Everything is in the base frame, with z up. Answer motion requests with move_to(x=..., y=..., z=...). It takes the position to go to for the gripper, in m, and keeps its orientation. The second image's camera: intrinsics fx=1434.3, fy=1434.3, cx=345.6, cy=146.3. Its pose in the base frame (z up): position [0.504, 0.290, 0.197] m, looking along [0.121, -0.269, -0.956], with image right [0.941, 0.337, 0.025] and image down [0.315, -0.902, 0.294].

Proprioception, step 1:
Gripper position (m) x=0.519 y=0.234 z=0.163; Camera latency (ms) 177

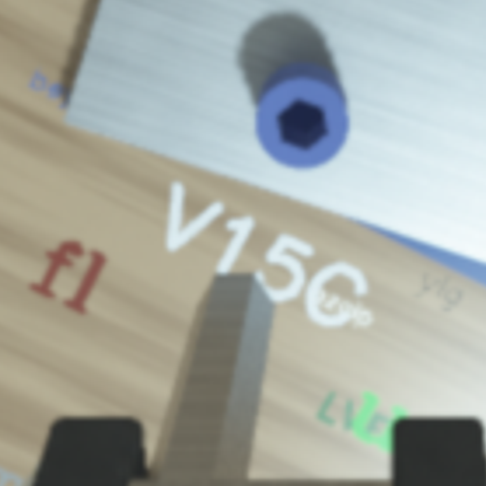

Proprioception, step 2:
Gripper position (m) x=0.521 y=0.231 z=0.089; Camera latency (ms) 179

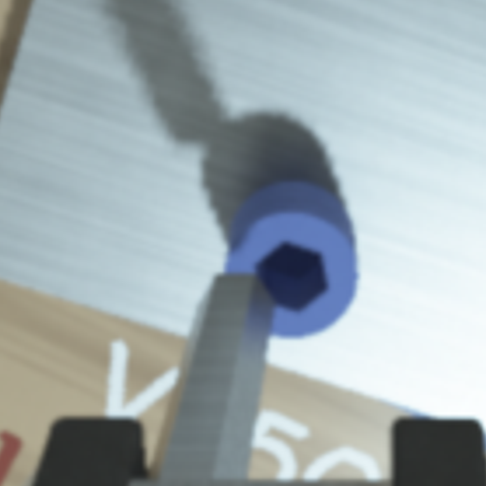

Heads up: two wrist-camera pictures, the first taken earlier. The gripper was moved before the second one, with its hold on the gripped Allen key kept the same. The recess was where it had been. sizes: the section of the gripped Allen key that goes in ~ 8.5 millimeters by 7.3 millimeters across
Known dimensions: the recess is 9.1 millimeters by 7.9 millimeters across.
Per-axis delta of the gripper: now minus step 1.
x=0.002 y=-0.003 z=-0.074

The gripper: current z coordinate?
0.089

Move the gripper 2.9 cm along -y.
move_to(x=0.521, y=0.202, z=0.089)
